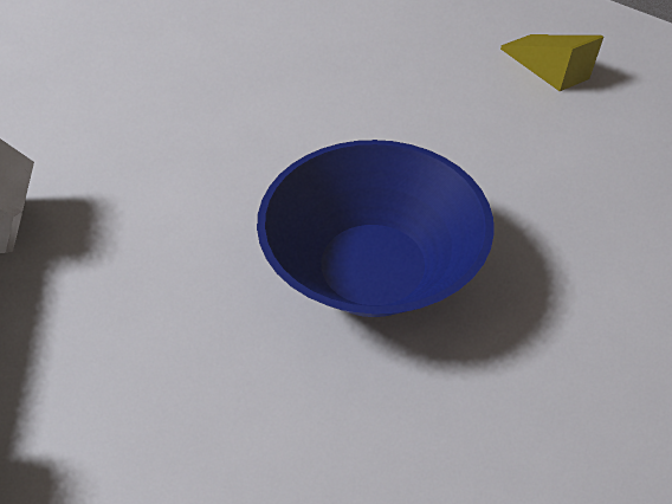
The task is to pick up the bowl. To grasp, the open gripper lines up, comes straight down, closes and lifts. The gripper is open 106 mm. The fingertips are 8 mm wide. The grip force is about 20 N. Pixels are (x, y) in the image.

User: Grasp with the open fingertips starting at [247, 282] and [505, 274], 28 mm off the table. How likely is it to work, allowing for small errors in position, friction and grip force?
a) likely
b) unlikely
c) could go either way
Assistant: c
